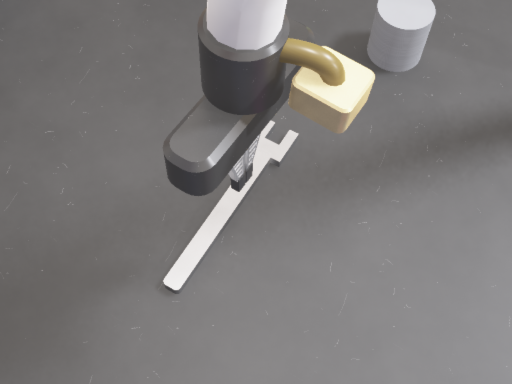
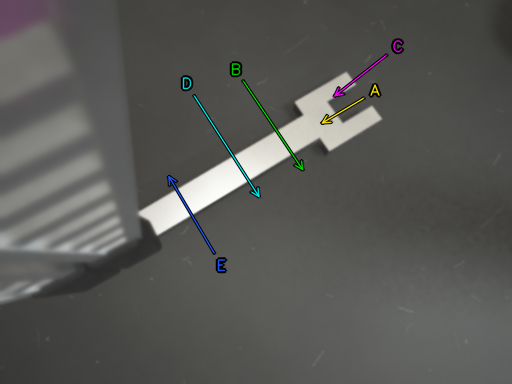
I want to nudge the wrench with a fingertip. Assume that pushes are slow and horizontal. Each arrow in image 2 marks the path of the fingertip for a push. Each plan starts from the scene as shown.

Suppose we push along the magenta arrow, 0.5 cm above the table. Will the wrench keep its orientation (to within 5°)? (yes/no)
yes

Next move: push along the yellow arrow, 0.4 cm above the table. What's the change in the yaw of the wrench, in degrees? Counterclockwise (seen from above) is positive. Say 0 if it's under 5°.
0
